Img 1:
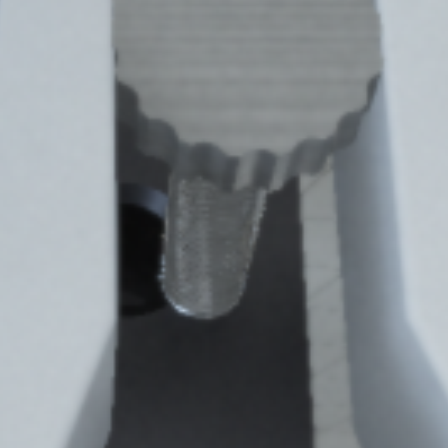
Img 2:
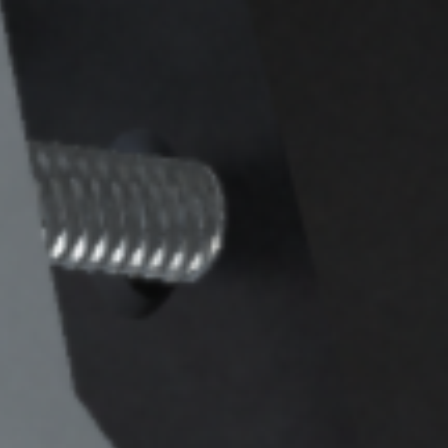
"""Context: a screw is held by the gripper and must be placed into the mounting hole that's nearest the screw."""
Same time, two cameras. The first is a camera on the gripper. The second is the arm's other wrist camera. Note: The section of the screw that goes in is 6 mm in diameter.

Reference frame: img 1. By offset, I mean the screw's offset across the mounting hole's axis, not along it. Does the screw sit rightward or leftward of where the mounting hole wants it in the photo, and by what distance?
Rightward, 5.6 mm
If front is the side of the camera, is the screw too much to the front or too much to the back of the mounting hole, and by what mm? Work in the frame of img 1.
Too much to the front, 1.2 mm.
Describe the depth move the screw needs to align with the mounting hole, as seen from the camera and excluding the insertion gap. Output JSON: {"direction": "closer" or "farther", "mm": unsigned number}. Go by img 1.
{"direction": "farther", "mm": 1.2}
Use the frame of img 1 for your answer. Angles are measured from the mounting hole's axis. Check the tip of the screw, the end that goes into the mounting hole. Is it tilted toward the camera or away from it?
Toward the camera
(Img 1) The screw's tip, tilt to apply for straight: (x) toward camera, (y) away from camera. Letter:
y
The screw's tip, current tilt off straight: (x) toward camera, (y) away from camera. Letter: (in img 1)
x
